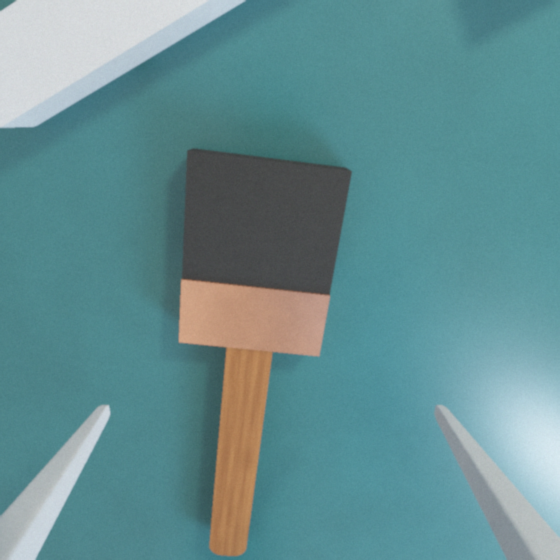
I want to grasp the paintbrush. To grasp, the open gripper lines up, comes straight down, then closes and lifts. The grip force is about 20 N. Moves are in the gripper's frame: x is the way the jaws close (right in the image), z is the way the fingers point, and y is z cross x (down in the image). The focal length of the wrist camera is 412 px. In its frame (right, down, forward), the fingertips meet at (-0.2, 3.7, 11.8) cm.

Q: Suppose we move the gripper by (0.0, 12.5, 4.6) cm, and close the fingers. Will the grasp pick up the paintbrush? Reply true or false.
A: false
